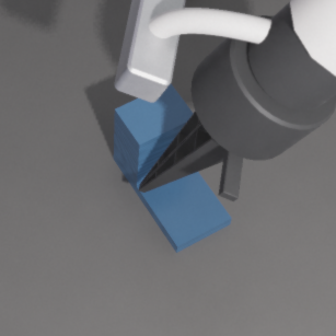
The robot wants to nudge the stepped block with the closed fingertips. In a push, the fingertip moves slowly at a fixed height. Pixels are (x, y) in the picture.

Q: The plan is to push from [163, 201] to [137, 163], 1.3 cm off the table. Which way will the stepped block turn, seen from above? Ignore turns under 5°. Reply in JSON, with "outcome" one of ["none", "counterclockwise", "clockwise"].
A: {"outcome": "clockwise"}

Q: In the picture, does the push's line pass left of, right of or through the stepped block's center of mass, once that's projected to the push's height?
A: Left of it

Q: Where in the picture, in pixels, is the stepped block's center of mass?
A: [158, 151]

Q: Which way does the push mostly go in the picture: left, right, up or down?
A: up
